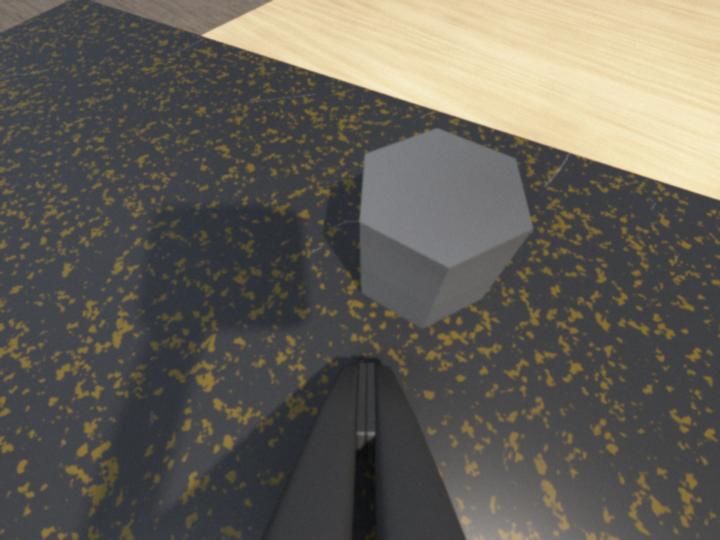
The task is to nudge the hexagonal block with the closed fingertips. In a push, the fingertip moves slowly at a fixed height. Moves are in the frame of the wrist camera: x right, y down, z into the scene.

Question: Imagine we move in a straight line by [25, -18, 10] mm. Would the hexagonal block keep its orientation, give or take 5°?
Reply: No
